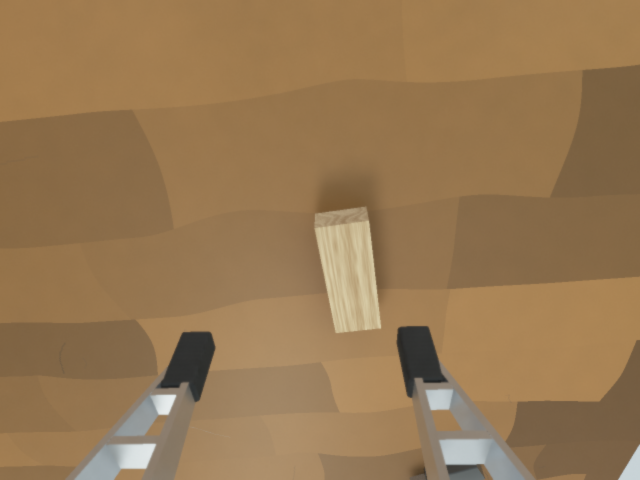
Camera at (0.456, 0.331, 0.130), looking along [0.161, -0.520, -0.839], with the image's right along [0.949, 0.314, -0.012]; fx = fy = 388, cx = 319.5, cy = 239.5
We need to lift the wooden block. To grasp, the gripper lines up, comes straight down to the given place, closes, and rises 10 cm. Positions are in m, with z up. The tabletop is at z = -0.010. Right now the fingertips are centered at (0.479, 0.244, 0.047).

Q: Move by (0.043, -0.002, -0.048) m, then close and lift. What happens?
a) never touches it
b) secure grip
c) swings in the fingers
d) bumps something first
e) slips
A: d
